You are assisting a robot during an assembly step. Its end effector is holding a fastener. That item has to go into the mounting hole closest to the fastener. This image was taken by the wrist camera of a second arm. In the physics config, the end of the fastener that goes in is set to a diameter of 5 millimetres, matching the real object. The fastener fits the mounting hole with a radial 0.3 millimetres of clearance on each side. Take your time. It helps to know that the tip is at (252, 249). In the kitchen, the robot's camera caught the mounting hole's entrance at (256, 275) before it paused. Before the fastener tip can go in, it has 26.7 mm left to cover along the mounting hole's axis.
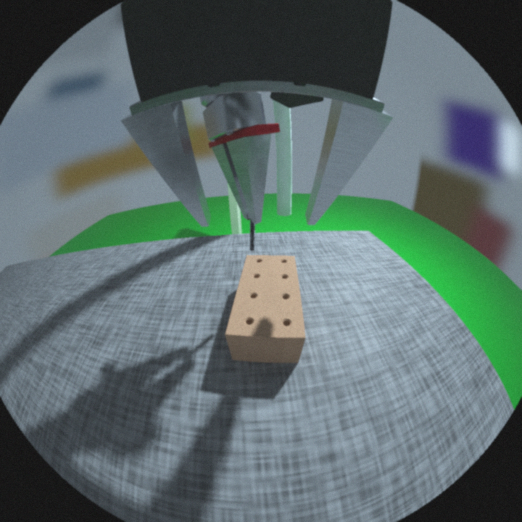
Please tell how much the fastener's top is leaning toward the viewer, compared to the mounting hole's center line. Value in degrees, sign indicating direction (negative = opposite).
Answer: -1

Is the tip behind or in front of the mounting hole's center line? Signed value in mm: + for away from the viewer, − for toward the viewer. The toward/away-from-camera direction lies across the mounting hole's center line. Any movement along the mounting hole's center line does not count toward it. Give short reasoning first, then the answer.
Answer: Tip at (252, 249), mounting hole at (256, 275)
Gap along the axis ≈ 26.7 mm
Pushed straight in, it lands at (253, 272)
Its miss has a component of 3.4 px away from the viewer
Scale that way ≈ 0.57 px/mm
Offset = 3.4 / 0.57 = 6.0 mm
So: 6.0
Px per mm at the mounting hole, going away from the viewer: 0.6
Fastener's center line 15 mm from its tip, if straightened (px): (251, 235)
